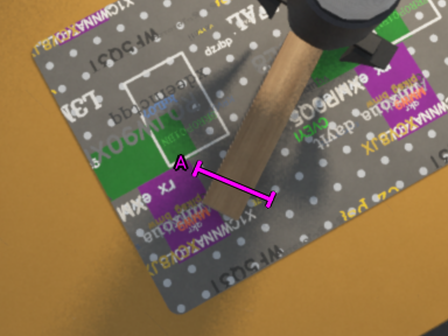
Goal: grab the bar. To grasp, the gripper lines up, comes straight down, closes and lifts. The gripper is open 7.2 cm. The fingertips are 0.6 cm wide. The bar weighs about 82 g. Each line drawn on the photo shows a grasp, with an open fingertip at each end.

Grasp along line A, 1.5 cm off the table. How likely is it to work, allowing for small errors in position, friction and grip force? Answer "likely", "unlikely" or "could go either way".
likely
